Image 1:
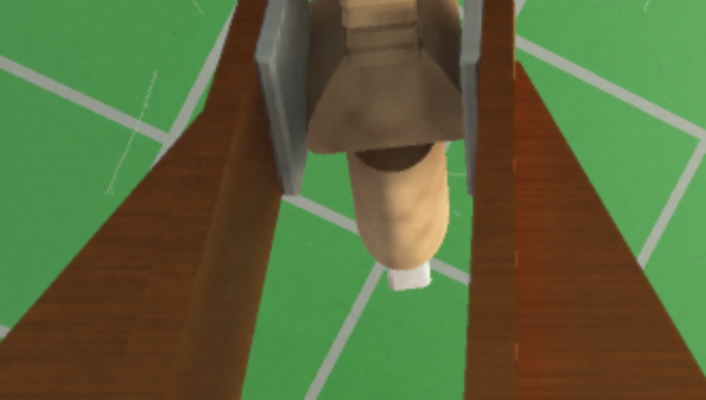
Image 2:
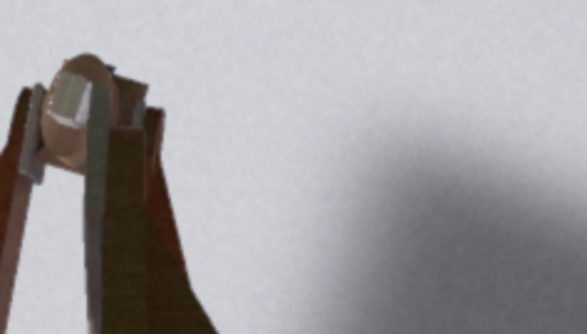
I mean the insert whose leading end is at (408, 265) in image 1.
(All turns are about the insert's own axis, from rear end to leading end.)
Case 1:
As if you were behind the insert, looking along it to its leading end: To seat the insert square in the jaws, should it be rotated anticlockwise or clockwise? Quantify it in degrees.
8.1° clockwise
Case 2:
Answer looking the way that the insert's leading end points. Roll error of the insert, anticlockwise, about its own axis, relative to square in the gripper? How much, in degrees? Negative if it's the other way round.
8.1
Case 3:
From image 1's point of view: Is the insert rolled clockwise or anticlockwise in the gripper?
Anticlockwise
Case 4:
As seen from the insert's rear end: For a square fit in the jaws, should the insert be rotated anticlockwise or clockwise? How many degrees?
8.1° clockwise
